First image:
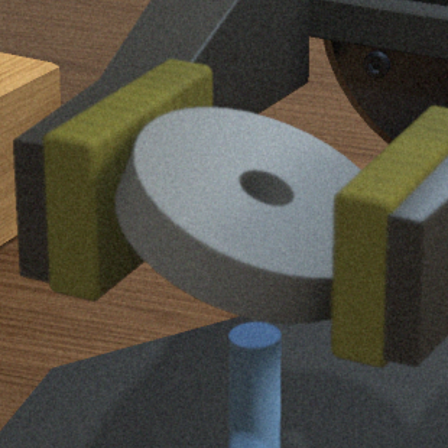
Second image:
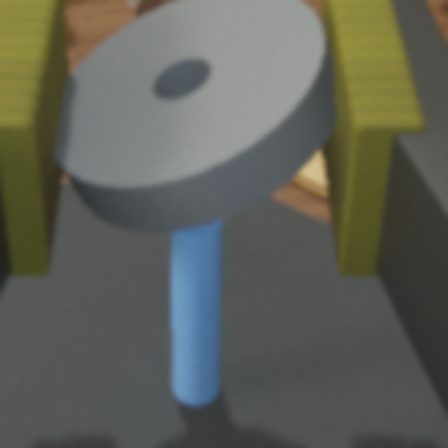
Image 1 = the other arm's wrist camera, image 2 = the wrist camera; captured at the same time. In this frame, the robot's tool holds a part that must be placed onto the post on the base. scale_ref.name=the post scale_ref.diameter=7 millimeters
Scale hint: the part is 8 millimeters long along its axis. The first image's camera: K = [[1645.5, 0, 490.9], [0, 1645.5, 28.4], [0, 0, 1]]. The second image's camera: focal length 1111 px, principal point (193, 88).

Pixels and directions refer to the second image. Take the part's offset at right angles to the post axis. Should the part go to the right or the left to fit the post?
It should go to the left.

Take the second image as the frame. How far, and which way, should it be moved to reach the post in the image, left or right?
1.1 mm left

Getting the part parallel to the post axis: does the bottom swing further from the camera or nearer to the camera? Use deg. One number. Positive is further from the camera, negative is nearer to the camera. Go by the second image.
-1

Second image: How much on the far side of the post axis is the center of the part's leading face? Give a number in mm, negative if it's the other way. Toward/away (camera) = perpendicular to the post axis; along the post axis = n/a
+0.7

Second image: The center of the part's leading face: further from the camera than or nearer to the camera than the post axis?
Further
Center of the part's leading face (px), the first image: (246, 234)
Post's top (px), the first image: (255, 334)
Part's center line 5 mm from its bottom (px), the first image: (259, 205)
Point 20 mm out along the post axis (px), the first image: (255, 201)
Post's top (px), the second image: (196, 218)
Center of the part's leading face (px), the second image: (205, 125)
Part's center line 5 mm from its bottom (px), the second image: (190, 96)
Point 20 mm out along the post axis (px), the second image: (197, 98)
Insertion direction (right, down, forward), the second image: [0.00, 0.80, 0.60]
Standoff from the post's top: 15.2 mm
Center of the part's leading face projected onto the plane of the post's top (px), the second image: (204, 214)
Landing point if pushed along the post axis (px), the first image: (245, 335)

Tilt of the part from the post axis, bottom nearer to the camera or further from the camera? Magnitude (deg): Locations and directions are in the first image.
Further, 9 deg
